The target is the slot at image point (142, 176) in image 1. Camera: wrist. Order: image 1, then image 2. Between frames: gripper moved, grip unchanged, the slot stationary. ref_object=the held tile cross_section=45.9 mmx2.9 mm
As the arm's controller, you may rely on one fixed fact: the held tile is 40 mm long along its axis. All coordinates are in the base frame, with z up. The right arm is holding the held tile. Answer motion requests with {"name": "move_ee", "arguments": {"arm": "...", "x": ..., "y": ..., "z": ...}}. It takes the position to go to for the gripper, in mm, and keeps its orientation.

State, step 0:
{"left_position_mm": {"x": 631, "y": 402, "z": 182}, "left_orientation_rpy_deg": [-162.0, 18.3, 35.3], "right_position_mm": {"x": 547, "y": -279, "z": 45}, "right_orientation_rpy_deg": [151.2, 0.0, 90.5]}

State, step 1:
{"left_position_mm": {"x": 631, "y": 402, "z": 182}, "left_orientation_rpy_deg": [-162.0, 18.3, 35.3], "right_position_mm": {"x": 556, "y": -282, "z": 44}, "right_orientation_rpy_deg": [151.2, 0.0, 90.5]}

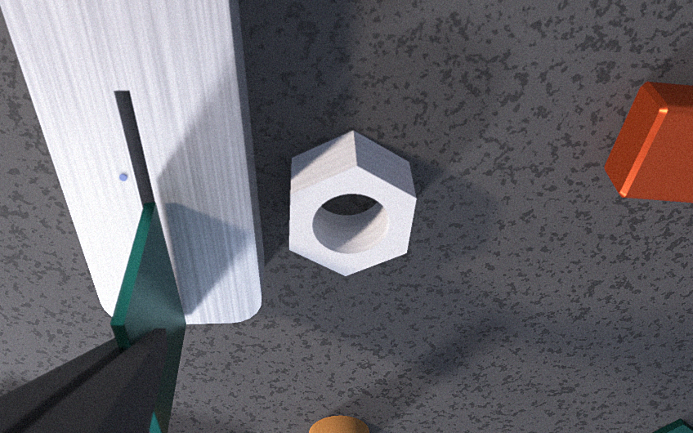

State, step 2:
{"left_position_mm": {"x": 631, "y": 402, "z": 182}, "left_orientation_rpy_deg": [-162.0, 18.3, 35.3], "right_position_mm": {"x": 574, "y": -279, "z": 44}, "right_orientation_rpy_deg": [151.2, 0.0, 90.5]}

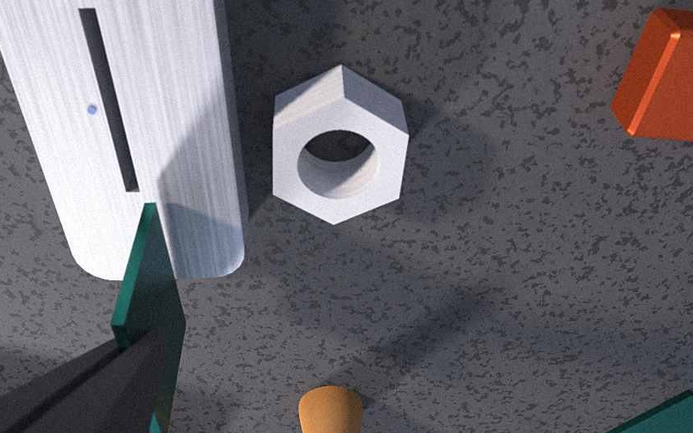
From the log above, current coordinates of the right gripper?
{"x": 574, "y": -279, "z": 44}
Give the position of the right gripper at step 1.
{"x": 556, "y": -282, "z": 44}
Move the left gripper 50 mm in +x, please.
{"name": "move_ee", "arguments": {"arm": "left", "x": 681, "y": 402, "z": 182}}
